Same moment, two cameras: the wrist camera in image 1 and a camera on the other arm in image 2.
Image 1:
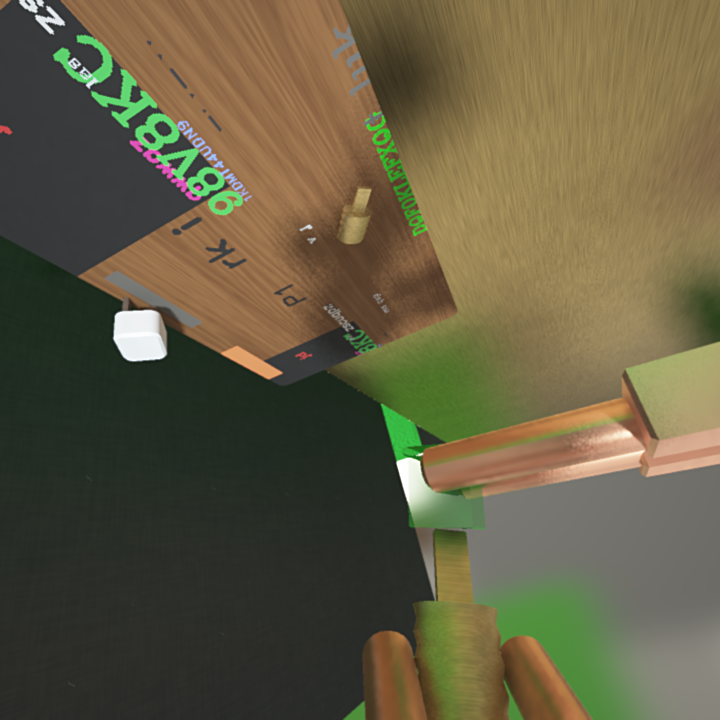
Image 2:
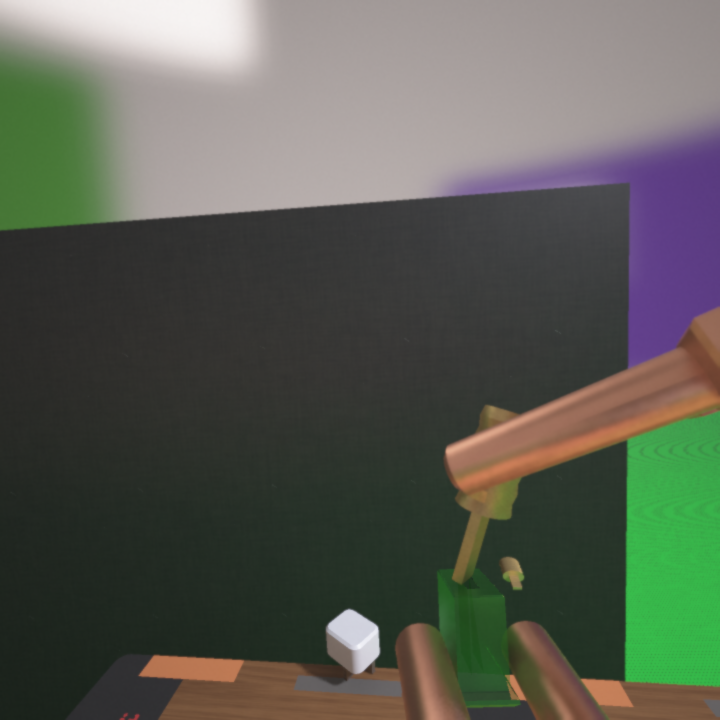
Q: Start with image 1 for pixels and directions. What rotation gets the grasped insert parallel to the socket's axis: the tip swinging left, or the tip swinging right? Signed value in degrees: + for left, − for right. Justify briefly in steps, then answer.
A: Tip at [449, 531]
30 mm back along its center line: [458, 653]
If it were straight, that would be at [455, 650]
The difference has a component of 2.3 px right
At about 3.9 px/mm, that's 2.3 / 3.9 = 0.6 mm
Its tail end leans asin(0.6 / 30) = 1° that way, so its tip points left
=> -1
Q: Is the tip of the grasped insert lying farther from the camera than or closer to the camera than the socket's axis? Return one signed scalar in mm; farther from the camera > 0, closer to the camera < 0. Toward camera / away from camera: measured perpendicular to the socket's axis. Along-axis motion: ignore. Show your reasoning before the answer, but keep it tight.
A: Image 1: tip at [449, 531], socket at [447, 528]
Image 2: tip at [462, 577], socket at [467, 581]
Let g be the gap along the axis, d the offset away from image 1's camera, and s the offset to the right in image 1
s ≈ 0.5 mm
In image 1 it looks 0.9 mm out along the axis: 1.0 g = 0.9
In image 2 it looks -1.4 mm across the axis (right is positive): -1.0 d - 0.08 s = -1.4
Solving: g = 0.9 mm, d = 1.4 mm
=> 1.4
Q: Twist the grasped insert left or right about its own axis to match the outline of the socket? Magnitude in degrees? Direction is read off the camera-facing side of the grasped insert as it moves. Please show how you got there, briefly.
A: Across its tip, its midline runs from [434, 530] to [464, 532]
Matched to the socket, that would run from [435, 533] to [463, 529]
So it's rolled about 34° right
=> left, 34 degrees
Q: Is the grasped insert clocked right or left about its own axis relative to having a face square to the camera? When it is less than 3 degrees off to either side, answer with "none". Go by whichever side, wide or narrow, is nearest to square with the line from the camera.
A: right
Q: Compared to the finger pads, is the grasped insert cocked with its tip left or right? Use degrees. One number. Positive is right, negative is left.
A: 3
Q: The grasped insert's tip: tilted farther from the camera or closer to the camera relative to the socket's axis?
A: farther
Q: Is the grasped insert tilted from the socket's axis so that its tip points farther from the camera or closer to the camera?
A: farther
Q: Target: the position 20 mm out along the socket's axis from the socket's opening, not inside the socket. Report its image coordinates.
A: [451, 605]
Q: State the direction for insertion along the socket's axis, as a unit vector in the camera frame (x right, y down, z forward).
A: [0.03, -0.92, 0.38]
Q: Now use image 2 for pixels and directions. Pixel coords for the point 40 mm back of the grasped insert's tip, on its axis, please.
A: [503, 436]
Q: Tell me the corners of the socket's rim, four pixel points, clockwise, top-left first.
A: [457, 574], [468, 574], [479, 588], [467, 588]
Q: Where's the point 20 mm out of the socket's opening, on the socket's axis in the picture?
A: [463, 504]
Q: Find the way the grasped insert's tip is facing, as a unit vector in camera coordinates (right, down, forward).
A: [-0.30, 0.95, -0.04]
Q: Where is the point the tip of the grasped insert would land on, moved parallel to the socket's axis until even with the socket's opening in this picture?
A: [462, 581]
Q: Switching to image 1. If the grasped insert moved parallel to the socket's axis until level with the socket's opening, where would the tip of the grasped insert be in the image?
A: [449, 528]
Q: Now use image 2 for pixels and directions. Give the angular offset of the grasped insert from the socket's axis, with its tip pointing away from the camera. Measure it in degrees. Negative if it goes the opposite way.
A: 3
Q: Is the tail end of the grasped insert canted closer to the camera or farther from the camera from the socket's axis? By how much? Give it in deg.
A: closer, 3 degrees
